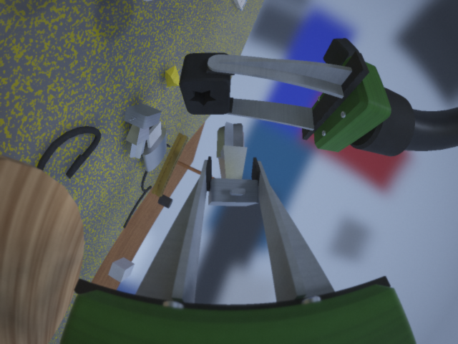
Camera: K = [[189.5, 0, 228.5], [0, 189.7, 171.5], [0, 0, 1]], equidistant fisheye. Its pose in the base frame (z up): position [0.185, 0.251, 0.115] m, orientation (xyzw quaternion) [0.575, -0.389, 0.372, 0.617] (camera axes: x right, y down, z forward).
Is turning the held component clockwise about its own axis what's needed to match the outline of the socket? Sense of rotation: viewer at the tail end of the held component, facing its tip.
No
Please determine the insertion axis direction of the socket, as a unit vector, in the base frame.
[0.87, -0.30, -0.39]
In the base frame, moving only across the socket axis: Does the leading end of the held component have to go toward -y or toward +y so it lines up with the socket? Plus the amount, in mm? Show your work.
Move to the right ≈ -23.0 mm, along [0.39, -0.06, 0.92]
Move away from the viewer ≈ -6.4 mm, along [-0.30, -0.95, 0.06]
y: -23.0 × -0.06 + -6.4 × -0.95 = 7.5 mm
=> +y, 7.5 mm
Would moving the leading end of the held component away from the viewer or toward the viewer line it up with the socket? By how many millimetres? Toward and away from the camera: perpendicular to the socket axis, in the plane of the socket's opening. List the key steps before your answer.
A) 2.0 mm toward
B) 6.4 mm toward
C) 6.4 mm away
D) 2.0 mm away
Tip at (231, 127), socket at (202, 97)
Gap along the axis ≈ 21.3 mm
Pushed straight in, it lands at (231, 103)
Its miss has a component of 4.7 px away from the viewer
Scale that way ≈ 0.74 px/mm
Offset = 4.7 / 0.74 = 6.4 mm
=> B
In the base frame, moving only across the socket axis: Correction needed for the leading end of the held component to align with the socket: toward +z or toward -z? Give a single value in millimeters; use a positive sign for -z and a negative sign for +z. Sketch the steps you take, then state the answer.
Move to the right ≈ -23.0 mm, along [0.39, -0.06, 0.92]
Move away from the viewer ≈ -6.4 mm, along [-0.30, -0.95, 0.06]
z: -23.0 × 0.92 + -6.4 × 0.06 = -21.5 mm
=> 21.5
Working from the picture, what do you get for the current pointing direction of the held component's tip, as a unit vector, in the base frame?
[0.87, -0.30, -0.39]
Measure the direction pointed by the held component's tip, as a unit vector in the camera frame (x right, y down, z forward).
[0.01, -0.97, 0.24]
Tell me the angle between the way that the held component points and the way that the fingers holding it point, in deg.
45°
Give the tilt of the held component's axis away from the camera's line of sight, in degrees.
62°
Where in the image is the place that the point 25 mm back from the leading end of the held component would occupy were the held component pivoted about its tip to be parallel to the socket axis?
(231, 159)
